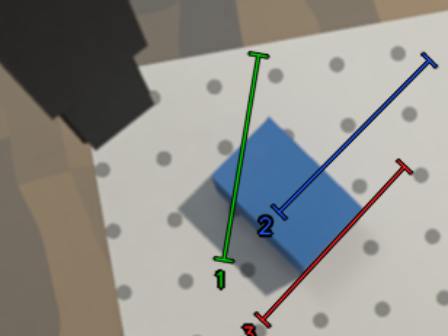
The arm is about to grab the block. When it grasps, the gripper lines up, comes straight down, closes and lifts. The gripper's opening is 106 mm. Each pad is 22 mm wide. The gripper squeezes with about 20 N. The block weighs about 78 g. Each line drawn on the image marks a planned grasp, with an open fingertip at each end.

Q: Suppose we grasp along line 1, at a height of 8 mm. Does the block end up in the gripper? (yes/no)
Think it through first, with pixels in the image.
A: Open fingertips: [223, 259] and [258, 55]
Way in: clear.
The fingers overlap it by 27 mm from their tips.
They meet a corner or a slope.
That's too steep for friction to hold.
Answer: no
